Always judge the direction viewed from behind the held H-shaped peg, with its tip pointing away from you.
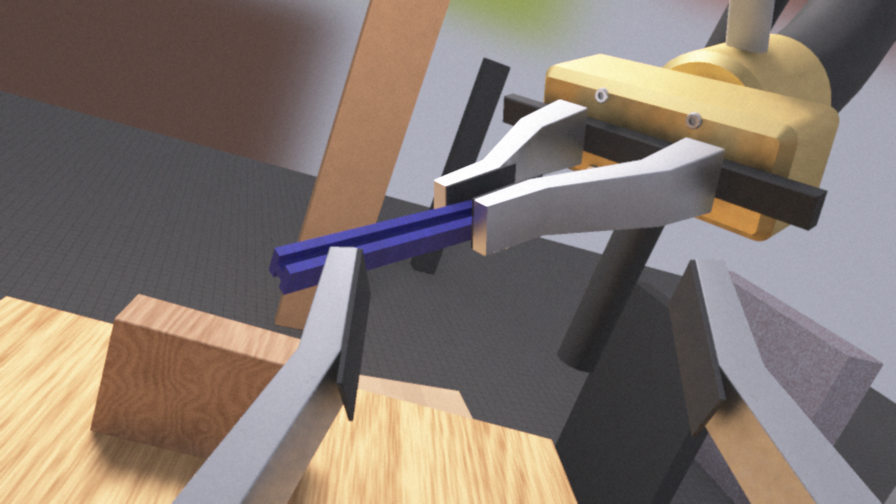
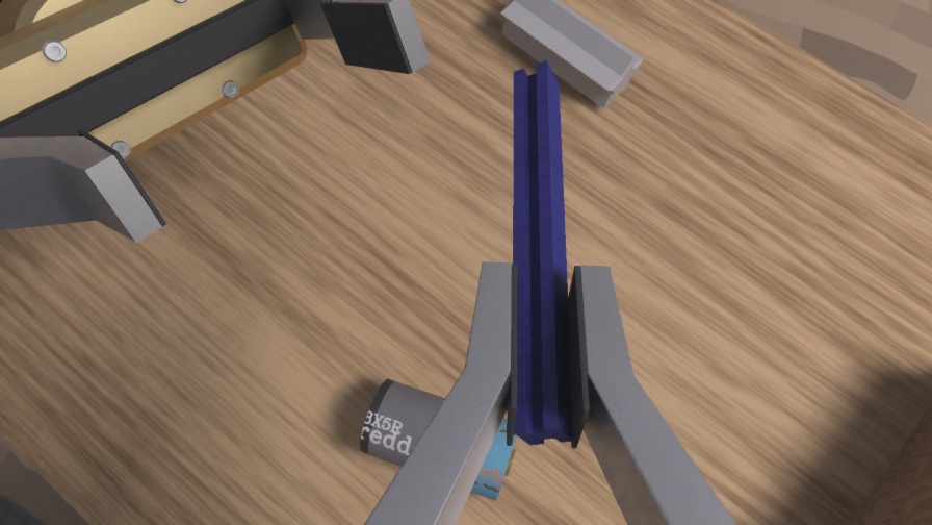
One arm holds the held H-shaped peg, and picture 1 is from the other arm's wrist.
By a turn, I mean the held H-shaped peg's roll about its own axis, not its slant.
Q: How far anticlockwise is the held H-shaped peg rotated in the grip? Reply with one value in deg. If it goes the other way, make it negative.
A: 26
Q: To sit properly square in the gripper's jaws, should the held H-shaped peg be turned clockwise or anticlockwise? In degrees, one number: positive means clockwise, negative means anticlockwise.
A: 26
